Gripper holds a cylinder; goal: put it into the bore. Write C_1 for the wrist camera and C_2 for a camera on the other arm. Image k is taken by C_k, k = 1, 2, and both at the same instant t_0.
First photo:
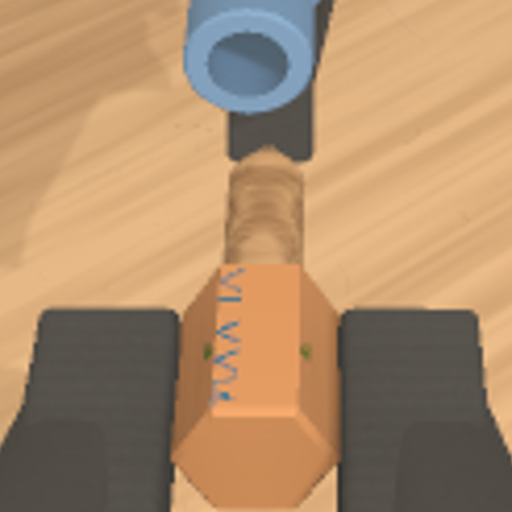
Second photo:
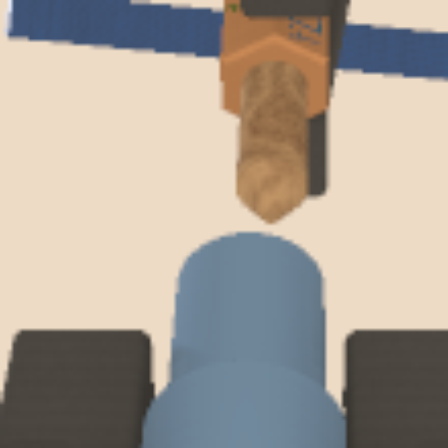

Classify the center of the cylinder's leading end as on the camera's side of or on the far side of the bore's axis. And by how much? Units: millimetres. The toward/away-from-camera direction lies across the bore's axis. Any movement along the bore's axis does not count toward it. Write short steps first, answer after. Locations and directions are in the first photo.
The first photo: tip at (268, 152), bore at (247, 64)
The second photo: tip at (271, 217), bore at (250, 284)
Let g be the gap along the axis, d the offset away from the first photo's camera, and s the offset to the right in the first photo
s ≈ 2.2 mm
In the first photo it looks 7.6 mm out along the axis: 0.6 g + 0.8 d - 0.01 s = 7.6
In the second photo it looks 1.6 mm across the axis (right is positive): 1.0 d + 0.08 s = 1.6
Solving: g = 10.8 mm, d = 1.4 mm
Answer: Far side, 1.4 mm
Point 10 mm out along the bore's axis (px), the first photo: (243, 133)
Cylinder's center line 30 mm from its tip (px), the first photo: (256, 420)
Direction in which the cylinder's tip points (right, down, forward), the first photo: [-0.03, -0.51, 0.86]
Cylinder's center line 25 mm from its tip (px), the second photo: (275, 50)
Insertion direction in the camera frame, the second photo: [0.01, 0.52, -0.86]
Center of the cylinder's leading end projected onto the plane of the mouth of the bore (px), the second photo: (269, 304)
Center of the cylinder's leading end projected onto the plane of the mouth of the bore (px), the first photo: (271, 77)
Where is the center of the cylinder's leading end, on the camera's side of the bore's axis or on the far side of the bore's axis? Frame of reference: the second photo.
Far side
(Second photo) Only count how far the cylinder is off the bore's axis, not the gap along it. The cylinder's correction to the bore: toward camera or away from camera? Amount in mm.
Toward camera, 2.1 mm.
